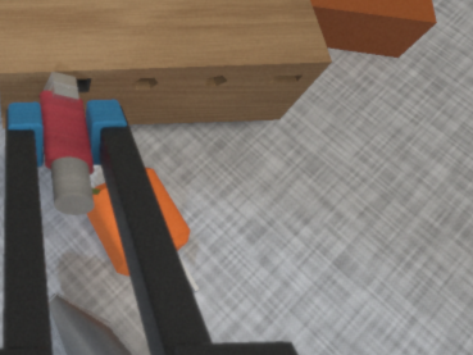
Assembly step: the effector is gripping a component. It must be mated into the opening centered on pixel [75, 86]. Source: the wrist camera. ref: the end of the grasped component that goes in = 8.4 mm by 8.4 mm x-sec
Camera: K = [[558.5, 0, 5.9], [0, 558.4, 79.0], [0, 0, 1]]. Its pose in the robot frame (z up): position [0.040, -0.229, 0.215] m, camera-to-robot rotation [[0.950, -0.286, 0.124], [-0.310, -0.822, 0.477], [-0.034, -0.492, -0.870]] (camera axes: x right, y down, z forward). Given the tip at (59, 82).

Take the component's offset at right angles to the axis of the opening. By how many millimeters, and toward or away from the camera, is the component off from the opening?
12 mm toward the camera.
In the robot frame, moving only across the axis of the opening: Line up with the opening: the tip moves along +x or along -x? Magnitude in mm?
+x, 6 mm
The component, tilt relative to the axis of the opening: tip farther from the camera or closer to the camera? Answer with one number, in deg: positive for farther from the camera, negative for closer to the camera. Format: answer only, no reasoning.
19
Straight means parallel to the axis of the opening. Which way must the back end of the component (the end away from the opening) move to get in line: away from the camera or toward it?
Away from the camera
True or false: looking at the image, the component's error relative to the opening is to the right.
False
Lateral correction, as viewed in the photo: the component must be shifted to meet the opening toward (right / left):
Right
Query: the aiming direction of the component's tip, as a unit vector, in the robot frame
[0.27, 0.91, -0.32]
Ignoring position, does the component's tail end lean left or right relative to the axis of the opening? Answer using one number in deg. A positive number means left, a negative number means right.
-2
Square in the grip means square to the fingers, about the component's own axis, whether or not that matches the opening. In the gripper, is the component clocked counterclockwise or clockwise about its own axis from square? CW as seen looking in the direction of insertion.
Clockwise
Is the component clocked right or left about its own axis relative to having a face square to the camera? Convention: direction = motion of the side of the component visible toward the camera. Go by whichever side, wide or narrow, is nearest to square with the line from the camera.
Right
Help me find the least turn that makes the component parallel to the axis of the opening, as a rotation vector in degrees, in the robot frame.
[18, -5, 0]
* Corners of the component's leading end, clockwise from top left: (52, 71), (74, 76), (65, 93), (44, 88)
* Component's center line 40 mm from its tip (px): (70, 176)
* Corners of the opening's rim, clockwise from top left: (63, 79), (90, 79), (87, 91), (61, 92)
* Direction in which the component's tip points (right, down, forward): [-0.01, -0.66, 0.75]
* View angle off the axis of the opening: 62°
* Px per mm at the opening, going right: 2.8
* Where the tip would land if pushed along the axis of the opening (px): (58, 71)
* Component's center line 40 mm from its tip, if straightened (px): (67, 197)
